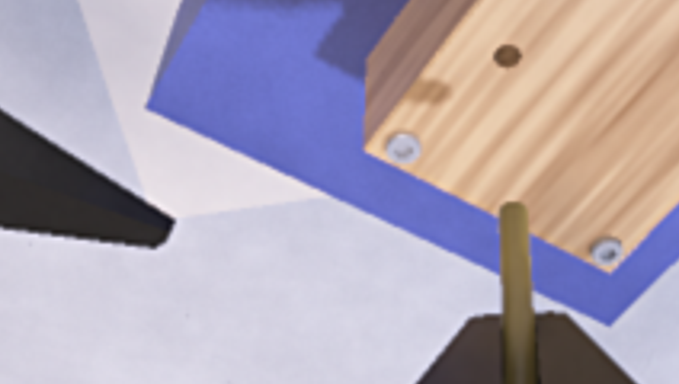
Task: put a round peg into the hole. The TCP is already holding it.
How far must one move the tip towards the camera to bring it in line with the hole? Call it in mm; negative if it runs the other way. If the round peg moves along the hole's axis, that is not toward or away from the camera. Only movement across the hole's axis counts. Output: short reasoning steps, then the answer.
Tip at x=513, y=212, hole at x=507, y=56
Gap along the axis ≈ 33.0 mm
Pushed straight in, it lands at x=497, y=99
Its miss has a component of 40.9 px farther from the camera
Scale that way ≈ 4.68 px/mm
Offset = 40.9 / 4.68 = 8.7 mm
Answer: +8.7
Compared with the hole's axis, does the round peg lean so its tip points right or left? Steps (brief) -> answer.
Tip at x=513, y=212
30 mm back along its center line: x=519, y=351
If it were straight, that would be at x=532, y=348
The difference has a component of 12.9 px left
At about 7.22 px/mm, that's 12.9 / 7.22 = 1.8 mm
Its back end leans asin(1.8 / 30) = 3° that way, so its tip points right
Answer: Right
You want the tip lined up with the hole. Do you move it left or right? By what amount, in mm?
Right, 2.9 mm
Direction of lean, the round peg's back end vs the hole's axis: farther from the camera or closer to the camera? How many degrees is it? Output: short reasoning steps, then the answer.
If it were straight, the round peg would be seen about 39° from end-on
It's seen about 40° from end-on
Its back end leans 40 - 39 = 1° farther from the camera, so its tip points closer to the camera
Answer: Farther, 1°
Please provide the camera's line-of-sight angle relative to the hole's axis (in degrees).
31°
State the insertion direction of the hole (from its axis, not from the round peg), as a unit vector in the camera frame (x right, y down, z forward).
[-0.13, -0.69, 0.71]
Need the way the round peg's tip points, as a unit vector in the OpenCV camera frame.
[-0.08, -0.71, 0.70]
